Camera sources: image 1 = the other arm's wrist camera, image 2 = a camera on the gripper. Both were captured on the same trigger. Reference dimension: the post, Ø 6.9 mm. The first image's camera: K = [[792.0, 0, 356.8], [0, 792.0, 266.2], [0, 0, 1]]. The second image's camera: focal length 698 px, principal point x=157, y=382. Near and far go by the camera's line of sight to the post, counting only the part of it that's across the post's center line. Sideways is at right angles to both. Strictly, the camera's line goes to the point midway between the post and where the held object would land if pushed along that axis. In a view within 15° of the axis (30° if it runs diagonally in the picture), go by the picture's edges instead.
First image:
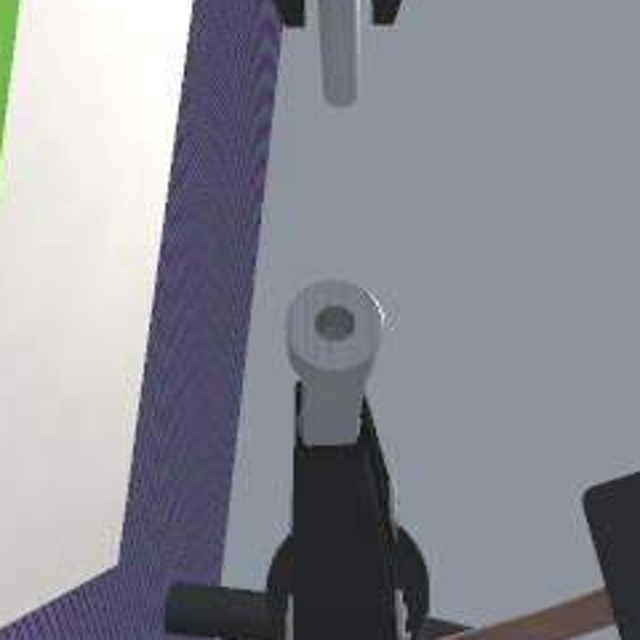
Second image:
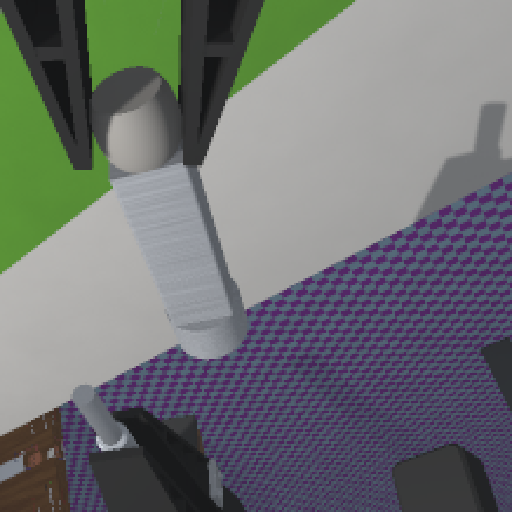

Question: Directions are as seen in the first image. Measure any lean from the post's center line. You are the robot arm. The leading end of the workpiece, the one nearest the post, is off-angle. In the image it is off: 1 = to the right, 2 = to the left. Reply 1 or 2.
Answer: 1

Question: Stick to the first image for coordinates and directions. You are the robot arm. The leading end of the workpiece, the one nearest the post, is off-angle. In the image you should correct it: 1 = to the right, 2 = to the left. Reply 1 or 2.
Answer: 2

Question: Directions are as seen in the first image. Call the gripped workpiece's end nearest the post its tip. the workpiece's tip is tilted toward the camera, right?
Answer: yes

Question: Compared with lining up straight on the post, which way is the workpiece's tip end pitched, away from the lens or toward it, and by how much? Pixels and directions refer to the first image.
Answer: Toward the lens, 2°

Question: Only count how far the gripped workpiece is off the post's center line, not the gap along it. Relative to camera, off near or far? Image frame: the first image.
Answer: Near

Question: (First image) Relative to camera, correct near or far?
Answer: Far

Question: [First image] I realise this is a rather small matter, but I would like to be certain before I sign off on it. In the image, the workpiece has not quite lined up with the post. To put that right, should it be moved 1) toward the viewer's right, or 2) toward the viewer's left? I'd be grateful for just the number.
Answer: 1

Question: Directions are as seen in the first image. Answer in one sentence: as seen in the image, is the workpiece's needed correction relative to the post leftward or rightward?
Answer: Its needed correction is rightward.
